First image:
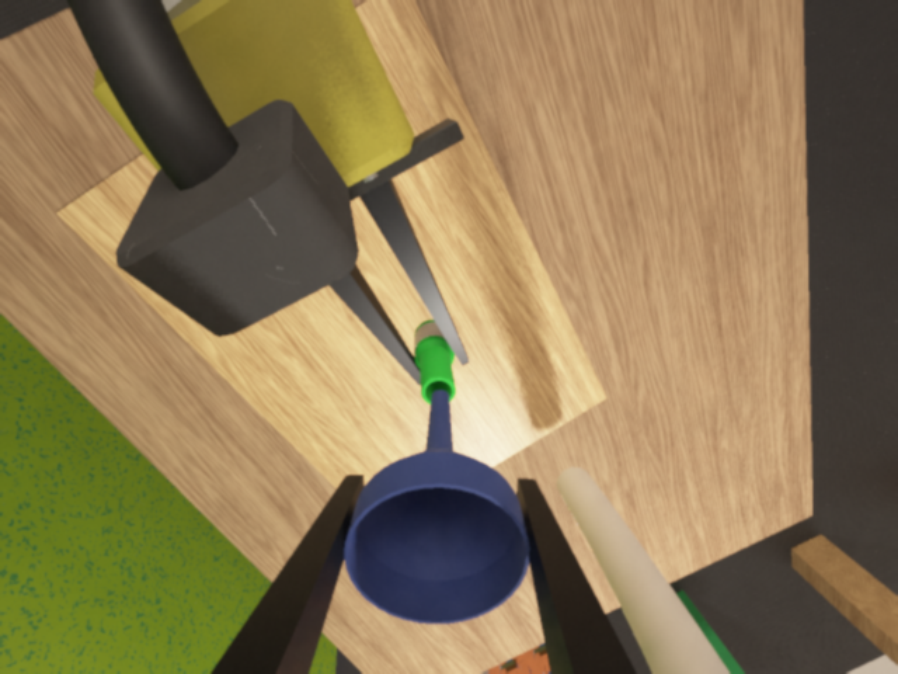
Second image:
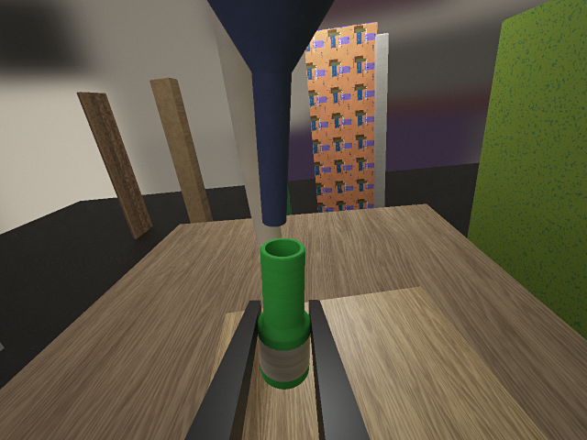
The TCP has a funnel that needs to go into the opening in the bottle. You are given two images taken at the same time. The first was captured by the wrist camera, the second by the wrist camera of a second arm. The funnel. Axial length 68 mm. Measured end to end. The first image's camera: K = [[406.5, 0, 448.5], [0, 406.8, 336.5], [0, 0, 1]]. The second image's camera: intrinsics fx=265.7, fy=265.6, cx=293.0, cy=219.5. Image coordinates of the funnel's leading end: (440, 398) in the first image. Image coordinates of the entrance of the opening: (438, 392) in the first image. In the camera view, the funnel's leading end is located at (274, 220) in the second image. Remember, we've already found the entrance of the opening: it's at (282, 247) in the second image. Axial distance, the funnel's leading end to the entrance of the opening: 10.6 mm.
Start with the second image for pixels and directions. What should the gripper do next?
Tilt the funnel's back end 7° away from the camera, pivoting on its leading end. Move the funnel 2.2 mm right and 3.8 mm away from the camera. Then guide it straight in.
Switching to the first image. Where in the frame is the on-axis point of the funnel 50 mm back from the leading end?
(438, 496)
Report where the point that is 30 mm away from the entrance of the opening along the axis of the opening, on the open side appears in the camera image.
(444, 443)
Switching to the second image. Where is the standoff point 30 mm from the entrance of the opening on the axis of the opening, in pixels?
(280, 145)
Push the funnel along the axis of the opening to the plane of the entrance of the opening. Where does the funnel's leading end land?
(275, 254)
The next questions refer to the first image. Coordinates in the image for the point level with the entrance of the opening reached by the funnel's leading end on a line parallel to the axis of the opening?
(438, 382)
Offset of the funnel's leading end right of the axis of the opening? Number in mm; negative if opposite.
0.4
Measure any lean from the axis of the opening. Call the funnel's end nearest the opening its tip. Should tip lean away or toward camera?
toward
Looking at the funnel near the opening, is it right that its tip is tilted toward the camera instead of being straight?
No
